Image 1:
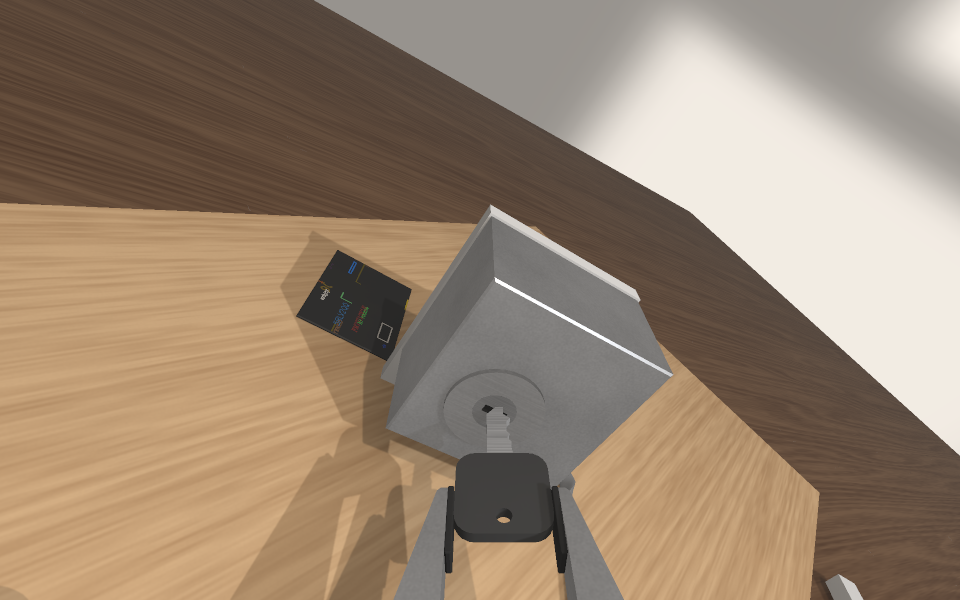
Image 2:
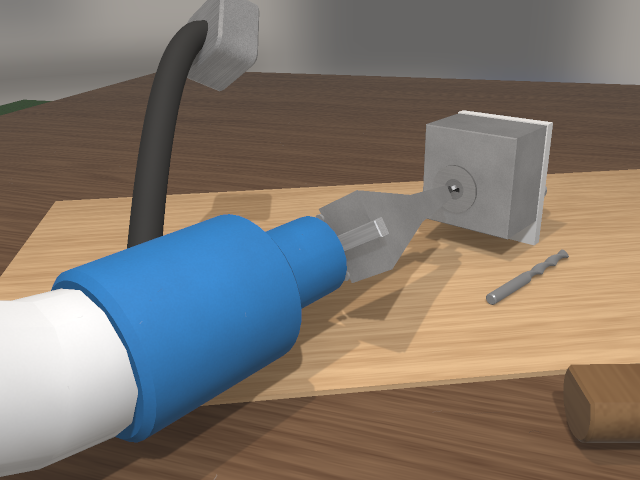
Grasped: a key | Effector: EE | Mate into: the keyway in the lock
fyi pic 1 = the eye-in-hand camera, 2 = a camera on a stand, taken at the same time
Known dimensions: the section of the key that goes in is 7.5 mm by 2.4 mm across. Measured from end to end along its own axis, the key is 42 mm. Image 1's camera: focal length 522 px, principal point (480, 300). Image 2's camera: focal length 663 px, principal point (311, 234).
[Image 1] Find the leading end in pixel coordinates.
(498, 410)
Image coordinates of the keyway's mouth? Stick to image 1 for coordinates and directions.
(494, 412)
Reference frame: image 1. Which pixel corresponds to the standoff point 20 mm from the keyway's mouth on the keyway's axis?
(496, 464)
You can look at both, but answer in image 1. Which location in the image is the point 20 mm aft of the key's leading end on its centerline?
(501, 462)
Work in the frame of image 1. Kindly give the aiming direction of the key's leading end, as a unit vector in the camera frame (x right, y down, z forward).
[0.00, -0.52, 0.85]
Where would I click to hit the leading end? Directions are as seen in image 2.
(454, 187)
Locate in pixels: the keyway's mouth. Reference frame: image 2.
(453, 189)
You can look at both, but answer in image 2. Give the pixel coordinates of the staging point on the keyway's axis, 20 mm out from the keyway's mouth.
(437, 197)
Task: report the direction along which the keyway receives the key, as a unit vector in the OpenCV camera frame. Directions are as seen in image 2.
[0.66, -0.29, 0.69]
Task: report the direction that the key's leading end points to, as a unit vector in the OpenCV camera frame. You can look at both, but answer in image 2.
[0.66, -0.29, 0.69]
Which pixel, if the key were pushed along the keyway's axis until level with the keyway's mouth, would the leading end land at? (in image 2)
(454, 187)
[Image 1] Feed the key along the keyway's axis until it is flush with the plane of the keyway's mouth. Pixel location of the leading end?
(498, 409)
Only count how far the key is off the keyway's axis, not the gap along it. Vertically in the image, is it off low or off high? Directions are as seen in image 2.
High
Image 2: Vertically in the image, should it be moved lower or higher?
Lower
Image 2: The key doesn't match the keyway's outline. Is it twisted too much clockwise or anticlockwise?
anticlockwise
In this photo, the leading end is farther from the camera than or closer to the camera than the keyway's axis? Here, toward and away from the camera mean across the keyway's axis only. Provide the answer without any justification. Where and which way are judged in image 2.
closer
